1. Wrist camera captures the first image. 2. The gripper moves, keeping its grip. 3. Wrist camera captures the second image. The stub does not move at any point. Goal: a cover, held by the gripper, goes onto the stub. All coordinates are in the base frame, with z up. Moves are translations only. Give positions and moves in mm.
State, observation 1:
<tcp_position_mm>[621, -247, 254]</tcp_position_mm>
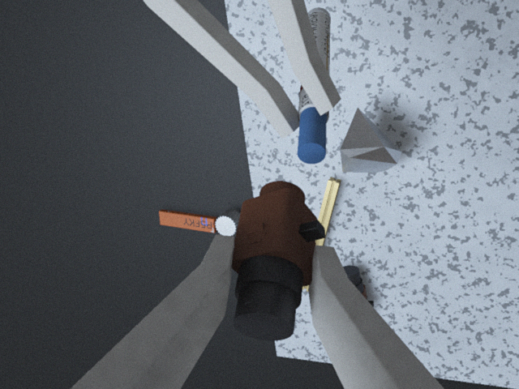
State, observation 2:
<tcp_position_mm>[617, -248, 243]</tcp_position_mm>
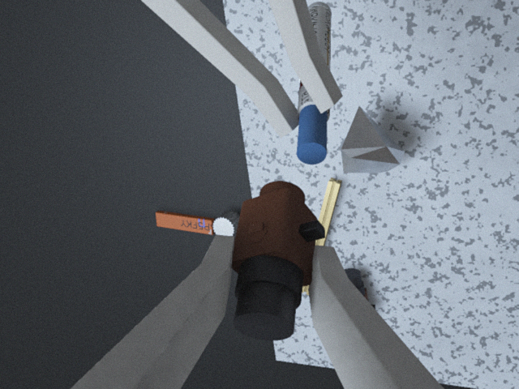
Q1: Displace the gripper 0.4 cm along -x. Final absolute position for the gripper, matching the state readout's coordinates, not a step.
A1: [613, -248, 243]
